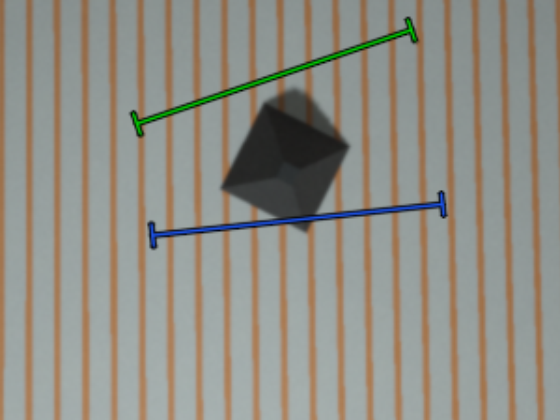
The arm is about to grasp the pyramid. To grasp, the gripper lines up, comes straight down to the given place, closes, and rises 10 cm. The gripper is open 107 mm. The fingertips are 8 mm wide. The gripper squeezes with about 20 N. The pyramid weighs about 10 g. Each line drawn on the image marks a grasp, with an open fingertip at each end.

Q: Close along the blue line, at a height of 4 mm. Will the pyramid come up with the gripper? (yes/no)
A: no
